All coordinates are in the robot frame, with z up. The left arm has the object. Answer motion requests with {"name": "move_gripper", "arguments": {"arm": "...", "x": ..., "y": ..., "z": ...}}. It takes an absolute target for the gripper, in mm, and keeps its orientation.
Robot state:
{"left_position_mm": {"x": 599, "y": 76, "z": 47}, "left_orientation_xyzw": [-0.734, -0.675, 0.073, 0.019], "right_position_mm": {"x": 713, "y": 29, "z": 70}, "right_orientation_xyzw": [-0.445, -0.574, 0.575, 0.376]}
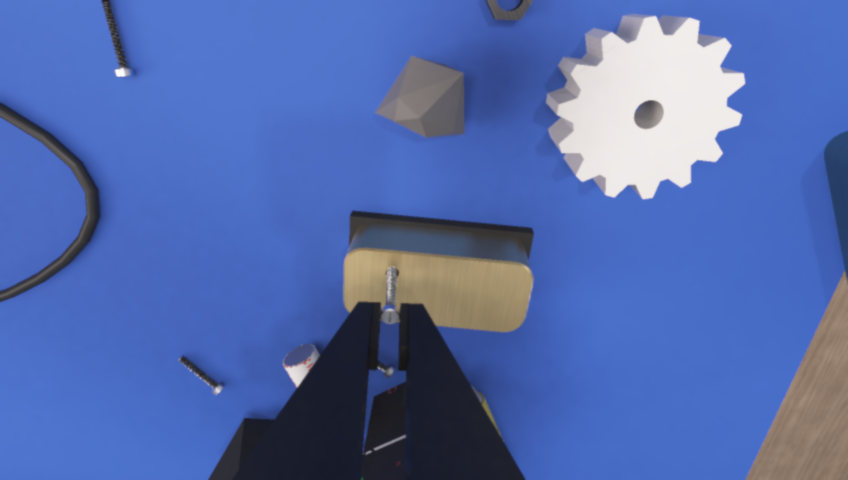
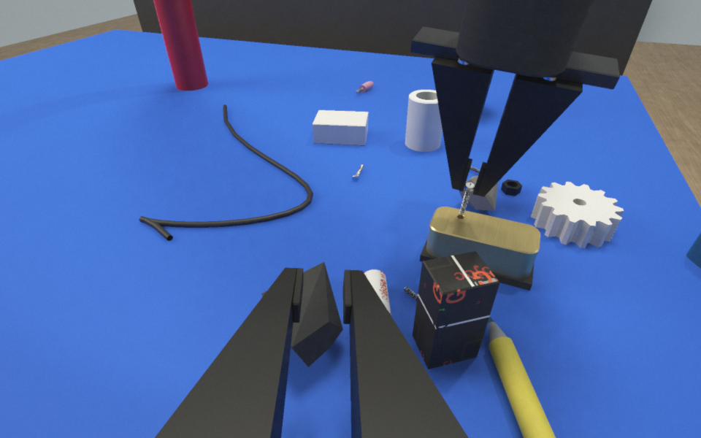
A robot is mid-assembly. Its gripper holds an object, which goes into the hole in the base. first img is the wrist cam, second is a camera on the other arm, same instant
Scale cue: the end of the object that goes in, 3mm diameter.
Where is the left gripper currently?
{"x": 599, "y": 76, "z": 47}
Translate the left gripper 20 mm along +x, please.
{"name": "move_gripper", "arguments": {"arm": "left", "x": 619, "y": 76, "z": 47}}
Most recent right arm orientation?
[-0.445, -0.574, 0.575, 0.376]
